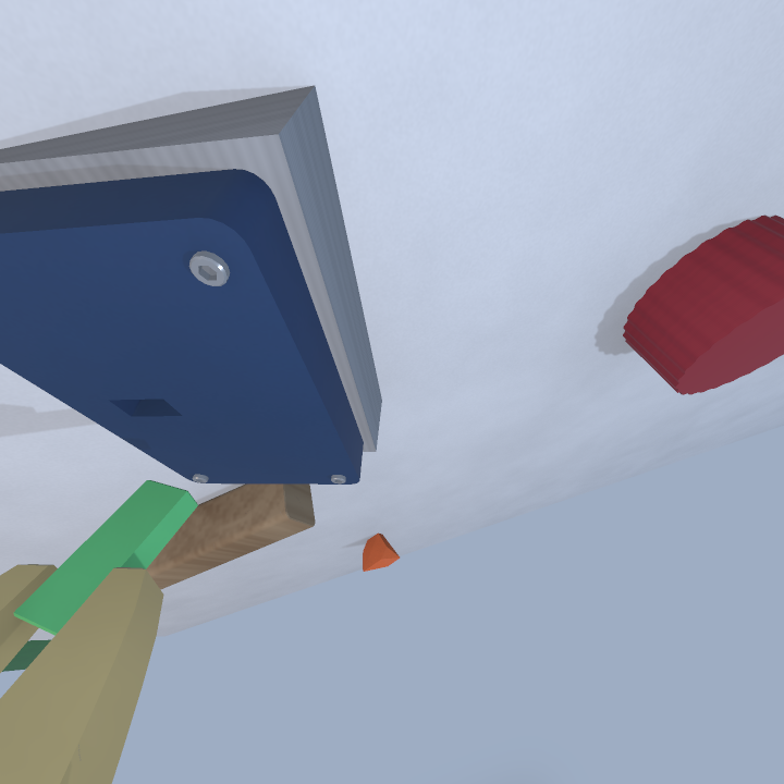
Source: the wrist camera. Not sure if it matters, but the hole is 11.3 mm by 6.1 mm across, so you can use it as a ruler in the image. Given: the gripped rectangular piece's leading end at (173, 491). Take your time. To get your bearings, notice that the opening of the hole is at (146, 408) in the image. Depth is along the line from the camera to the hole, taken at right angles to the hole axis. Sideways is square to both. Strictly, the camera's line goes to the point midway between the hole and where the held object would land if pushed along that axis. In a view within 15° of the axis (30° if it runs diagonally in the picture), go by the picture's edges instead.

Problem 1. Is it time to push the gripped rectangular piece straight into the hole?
No. Tilt the gripped rectangular piece's tail end 20 degrees to the right, pivoting on its tip. Shift the gripped rectangular piece 11 mm to the left and 12 mm nearer to the camera. Then slide it straight in.
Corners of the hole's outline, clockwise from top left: (108, 400), (163, 398), (182, 415), (131, 416)
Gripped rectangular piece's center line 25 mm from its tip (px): (54, 623)
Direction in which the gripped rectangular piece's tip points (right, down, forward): [0.29, -0.62, 0.73]
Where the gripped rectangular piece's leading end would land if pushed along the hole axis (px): (193, 445)
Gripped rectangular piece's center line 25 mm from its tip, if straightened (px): (112, 635)
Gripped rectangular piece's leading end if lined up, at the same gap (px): (117, 461)
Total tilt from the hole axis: 20 degrees
